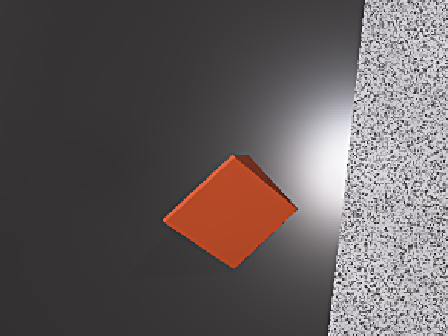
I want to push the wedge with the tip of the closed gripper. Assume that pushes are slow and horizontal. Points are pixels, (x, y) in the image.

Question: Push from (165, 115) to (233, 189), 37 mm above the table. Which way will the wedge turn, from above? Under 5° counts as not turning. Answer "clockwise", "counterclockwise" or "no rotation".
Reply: clockwise
